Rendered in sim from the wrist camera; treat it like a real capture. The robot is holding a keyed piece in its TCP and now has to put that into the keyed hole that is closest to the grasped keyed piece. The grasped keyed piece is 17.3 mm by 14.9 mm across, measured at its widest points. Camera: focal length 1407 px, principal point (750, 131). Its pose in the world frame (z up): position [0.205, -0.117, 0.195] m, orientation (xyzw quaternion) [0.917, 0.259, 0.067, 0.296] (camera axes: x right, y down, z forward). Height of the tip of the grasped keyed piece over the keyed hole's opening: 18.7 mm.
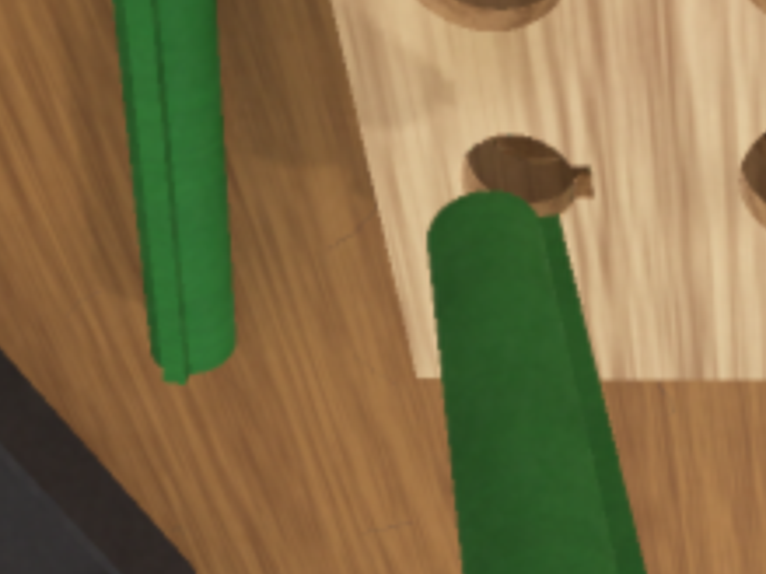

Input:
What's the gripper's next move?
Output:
Tilt the keyed piece's tail end 15 deg to the left and 7 deg further from the camera, pivoting on its tip. Shift the keyed piece 2 mm to the right and 5 mm further from the camera. Then slide it straight in.
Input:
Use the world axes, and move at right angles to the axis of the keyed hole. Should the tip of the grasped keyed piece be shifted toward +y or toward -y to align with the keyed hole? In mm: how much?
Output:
4 mm -y
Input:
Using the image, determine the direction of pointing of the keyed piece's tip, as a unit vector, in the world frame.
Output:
[-0.22, -0.17, -0.96]
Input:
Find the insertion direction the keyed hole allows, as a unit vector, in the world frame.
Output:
[0.00, 0.00, -1.00]
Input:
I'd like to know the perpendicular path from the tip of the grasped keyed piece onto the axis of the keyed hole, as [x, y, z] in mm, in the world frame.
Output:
[3.4, -4.5, 0.0]
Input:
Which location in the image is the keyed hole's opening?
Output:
(517, 182)
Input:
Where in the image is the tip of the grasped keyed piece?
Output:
(484, 236)
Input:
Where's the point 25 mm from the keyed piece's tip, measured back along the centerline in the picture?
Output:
(505, 363)
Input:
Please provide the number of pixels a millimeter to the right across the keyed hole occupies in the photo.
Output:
7.1
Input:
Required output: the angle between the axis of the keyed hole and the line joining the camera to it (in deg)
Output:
39
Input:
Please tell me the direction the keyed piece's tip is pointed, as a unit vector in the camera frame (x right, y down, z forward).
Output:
[-0.25, -0.53, 0.81]
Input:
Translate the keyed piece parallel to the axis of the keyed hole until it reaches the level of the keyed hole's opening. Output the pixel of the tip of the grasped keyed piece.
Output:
(509, 151)
